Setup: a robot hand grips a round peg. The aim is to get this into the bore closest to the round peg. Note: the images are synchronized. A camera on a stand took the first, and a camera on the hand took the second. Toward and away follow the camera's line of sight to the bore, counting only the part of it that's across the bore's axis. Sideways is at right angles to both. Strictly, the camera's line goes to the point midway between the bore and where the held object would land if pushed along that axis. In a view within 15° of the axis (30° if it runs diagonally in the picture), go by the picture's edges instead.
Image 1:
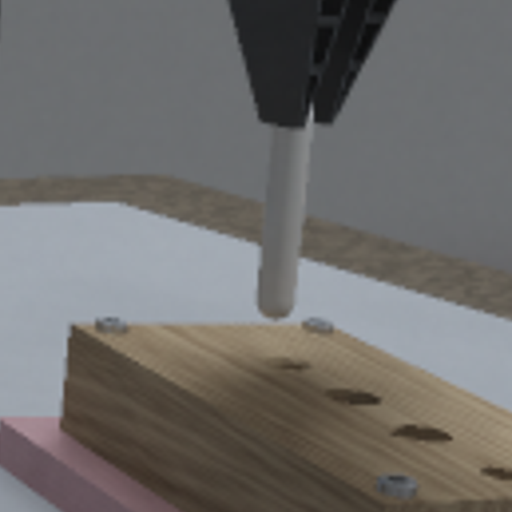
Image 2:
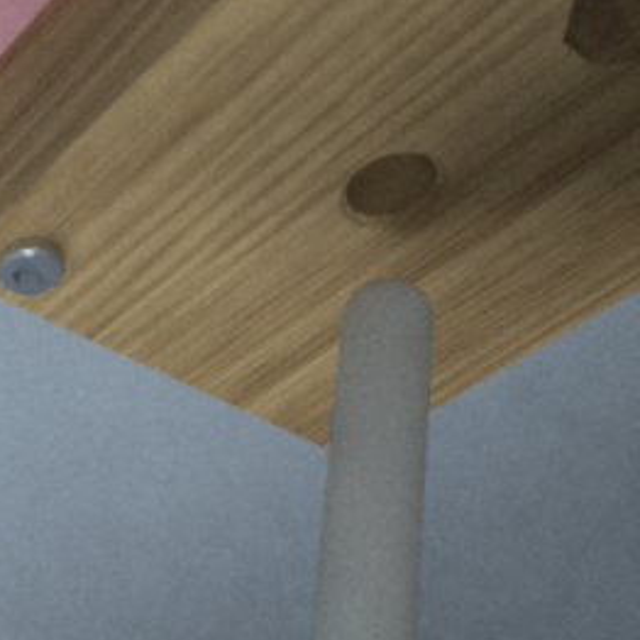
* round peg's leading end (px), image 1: (273, 320)
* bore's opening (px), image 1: (288, 363)
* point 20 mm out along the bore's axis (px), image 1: (302, 251)
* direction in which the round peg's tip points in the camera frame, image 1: [-0.10, 1.00, 0.03]
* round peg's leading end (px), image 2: (390, 286)
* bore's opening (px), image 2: (393, 191)
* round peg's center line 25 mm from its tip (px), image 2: (368, 565)
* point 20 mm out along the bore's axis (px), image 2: (461, 382)
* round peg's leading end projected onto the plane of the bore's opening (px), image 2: (370, 226)
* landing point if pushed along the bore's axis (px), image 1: (268, 358)

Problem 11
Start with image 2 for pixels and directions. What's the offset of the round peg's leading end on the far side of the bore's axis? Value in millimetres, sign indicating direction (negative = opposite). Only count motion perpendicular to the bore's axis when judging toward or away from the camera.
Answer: 3.2

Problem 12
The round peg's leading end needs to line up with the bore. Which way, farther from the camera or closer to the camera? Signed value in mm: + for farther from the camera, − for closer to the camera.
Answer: -3.2

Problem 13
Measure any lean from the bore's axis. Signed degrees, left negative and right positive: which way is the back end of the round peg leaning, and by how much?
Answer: -17.1°

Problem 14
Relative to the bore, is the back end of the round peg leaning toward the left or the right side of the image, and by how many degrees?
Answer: Toward the left side, 17.1 degrees

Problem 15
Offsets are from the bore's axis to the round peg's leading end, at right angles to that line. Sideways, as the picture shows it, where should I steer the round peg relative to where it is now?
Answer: Further right

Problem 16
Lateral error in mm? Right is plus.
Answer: -2.6 mm

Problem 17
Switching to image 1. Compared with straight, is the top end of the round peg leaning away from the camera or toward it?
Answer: Away

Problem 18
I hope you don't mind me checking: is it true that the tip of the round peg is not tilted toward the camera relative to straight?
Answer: No

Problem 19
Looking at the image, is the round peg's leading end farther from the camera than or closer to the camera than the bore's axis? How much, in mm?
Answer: farther, 2.3 mm

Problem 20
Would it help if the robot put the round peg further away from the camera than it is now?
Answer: No
